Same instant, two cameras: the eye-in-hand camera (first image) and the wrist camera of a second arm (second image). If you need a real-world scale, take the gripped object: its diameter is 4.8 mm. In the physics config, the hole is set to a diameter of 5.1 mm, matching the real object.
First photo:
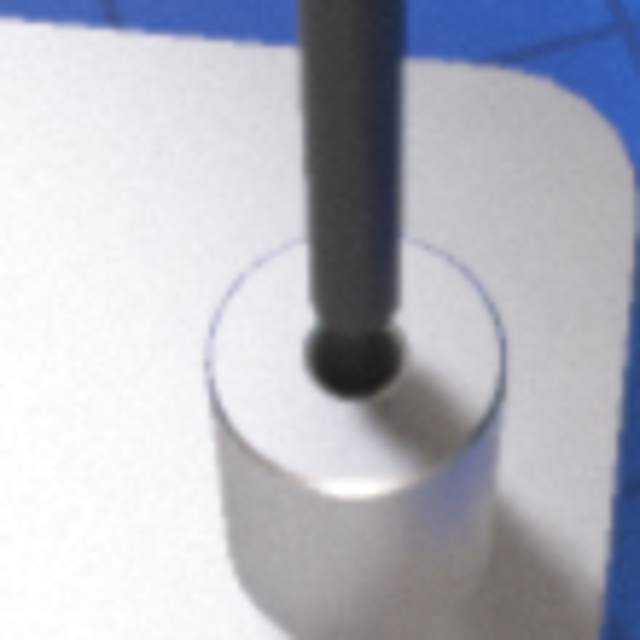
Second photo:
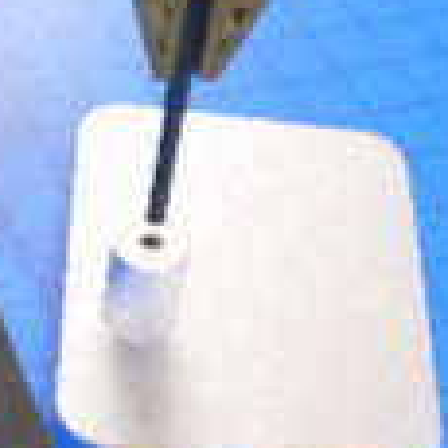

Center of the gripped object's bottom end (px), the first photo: (355, 298)
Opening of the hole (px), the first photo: (356, 354)
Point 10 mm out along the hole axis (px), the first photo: (355, 258)
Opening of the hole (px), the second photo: (151, 241)
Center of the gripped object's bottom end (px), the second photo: (155, 219)
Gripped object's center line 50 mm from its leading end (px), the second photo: (189, 19)
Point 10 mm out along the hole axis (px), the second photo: (157, 205)
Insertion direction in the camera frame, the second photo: [-0.03, 0.72, 0.69]
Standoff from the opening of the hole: 6 mm
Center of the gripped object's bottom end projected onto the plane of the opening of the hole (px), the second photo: (151, 241)
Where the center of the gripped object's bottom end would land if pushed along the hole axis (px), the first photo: (356, 355)
